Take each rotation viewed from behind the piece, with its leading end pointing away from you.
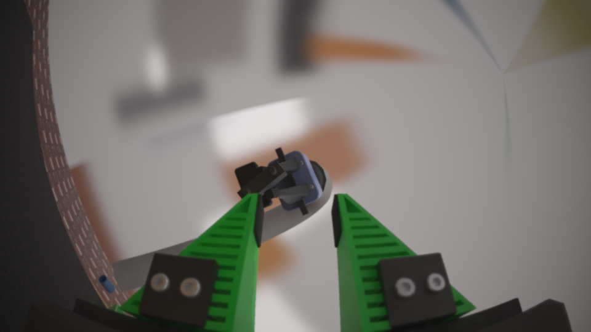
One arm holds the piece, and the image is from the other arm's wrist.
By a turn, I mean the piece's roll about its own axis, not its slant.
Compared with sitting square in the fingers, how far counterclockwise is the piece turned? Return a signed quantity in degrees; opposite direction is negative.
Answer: -16
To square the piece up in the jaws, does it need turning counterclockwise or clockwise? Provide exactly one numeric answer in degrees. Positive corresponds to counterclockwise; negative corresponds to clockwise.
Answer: 16
